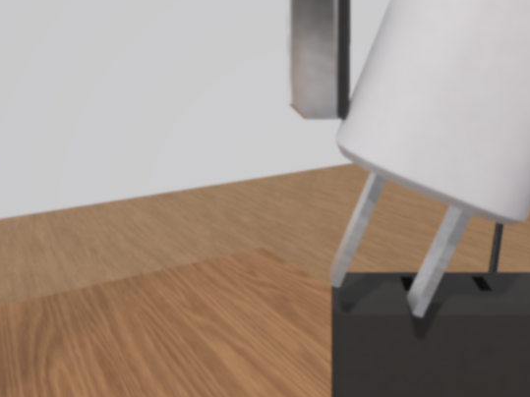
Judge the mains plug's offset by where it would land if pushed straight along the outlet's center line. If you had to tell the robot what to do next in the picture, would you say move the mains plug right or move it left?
I'd say move it right.
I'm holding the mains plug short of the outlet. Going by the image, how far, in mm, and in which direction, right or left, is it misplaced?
11.1 mm, left
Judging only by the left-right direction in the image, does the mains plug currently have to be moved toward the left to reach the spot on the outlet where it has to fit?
No
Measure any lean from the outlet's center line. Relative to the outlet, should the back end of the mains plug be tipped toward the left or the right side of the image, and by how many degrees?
Toward the left side, 22 degrees
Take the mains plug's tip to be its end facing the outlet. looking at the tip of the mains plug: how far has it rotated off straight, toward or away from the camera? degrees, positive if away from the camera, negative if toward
-4°
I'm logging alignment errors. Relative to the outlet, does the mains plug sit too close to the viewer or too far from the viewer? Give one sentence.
It sits too close to the viewer.
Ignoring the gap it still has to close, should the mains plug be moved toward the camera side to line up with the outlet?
No
